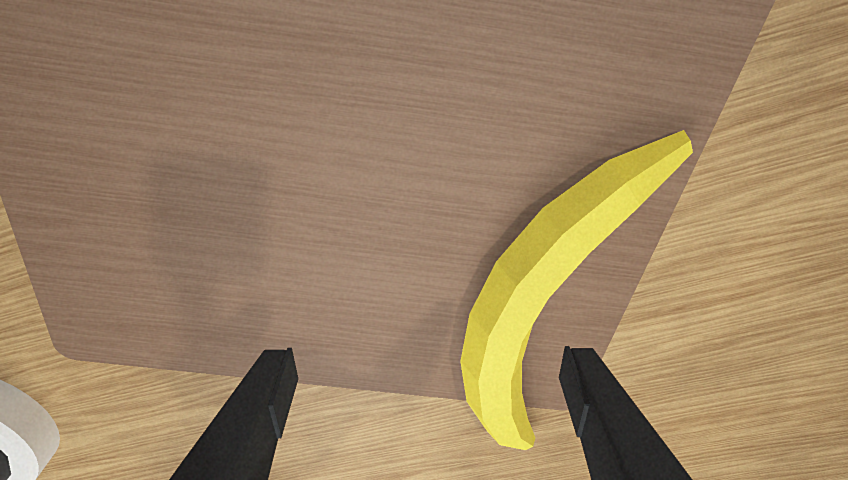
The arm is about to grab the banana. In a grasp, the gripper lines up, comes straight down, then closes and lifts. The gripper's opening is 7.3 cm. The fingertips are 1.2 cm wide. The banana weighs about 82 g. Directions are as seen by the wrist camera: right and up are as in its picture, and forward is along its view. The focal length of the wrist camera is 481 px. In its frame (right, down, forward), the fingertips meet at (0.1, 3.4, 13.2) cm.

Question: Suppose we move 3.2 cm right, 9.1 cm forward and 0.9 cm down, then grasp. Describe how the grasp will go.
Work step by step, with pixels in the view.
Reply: Open fingertips: (415, 332) and (573, 331)
Their height above the table: 1.0 cm
Way in: clear.
The fingers overlap it by 1.6 cm from their tips.
Width at the pads: 2.9 cm
Once gripped, the pads press on it about 5° from head-on.
Weight: about 82 g
Center of mass: (524, 321), 1.4 cm horizontally from the middle of where it's gripped
The pads can hold that.
Answer: It's held firmly, and lifts cleanly.

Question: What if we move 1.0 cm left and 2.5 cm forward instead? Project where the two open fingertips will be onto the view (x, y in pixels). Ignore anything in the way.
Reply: (284, 343) and (507, 342)

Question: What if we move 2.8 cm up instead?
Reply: (295, 263) and (561, 261)
